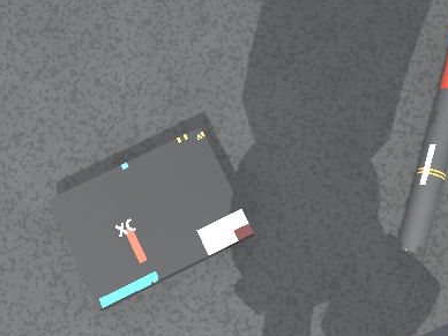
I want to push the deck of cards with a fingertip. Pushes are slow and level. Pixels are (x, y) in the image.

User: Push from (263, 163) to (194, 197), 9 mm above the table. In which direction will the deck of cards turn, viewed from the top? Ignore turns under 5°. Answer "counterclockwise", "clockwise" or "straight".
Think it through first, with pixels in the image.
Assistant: In the image, it goes mostly left.
The center of mass is at (152, 218).
The push's line passes through the center of mass.
Pushing left, through the center of mass, slides it with almost no turn.
Answer: straight
